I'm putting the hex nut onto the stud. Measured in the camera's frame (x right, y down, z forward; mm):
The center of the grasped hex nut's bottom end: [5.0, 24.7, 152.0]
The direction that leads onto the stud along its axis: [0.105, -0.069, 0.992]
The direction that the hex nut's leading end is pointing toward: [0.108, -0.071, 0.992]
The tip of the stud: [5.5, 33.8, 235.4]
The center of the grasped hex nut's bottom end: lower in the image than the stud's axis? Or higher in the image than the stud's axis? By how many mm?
14.8 mm higher
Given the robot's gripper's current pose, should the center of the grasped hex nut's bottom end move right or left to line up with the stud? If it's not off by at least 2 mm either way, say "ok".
left
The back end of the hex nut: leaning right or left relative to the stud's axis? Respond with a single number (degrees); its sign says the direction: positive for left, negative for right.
0
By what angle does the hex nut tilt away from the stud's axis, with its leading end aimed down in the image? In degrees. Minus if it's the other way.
0
